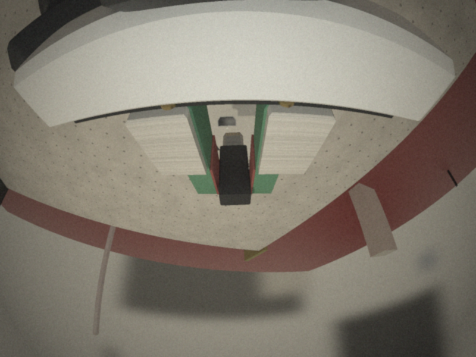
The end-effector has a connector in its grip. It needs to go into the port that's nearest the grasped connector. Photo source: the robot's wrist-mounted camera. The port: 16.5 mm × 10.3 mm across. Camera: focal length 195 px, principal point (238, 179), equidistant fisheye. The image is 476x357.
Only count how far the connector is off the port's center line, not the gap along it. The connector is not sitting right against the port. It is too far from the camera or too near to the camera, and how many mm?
Too near to the camera, by 5.1 mm.
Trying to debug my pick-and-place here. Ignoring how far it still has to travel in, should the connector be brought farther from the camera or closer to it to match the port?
Farther
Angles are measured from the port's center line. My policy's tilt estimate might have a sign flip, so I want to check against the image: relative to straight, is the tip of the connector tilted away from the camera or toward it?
The tip is tilted toward the camera.
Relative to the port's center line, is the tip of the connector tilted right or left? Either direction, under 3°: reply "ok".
ok
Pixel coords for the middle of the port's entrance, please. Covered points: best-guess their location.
(226, 121)
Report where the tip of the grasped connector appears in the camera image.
(233, 136)
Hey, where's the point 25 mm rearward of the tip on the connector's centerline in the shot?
(233, 160)
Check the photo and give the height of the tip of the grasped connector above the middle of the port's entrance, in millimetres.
29.7
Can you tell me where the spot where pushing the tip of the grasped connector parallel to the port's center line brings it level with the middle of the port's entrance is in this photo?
(232, 116)
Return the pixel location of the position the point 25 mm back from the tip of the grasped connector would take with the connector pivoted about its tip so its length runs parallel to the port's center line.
(233, 158)
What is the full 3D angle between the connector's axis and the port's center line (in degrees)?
3
